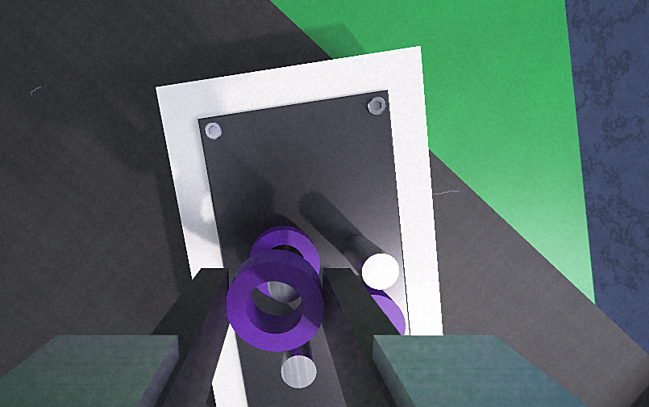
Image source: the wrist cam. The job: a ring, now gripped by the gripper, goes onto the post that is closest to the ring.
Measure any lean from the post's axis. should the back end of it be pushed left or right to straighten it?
right
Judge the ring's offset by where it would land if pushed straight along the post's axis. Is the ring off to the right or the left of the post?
It's off to the left.
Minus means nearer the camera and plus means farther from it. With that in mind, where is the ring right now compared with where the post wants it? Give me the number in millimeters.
+1 mm
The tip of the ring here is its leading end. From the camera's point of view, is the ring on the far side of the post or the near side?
The far side
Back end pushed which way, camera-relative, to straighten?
Toward the camera.
